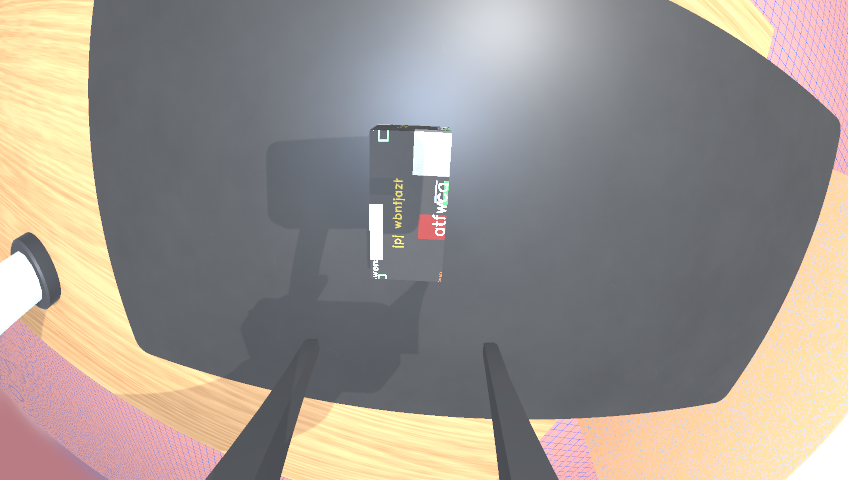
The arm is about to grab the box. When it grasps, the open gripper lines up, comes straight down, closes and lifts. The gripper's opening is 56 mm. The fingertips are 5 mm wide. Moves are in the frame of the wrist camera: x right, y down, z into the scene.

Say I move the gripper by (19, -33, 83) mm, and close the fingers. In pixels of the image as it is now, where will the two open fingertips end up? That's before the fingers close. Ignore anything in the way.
(393, 245) and (493, 246)

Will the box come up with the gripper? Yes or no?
No
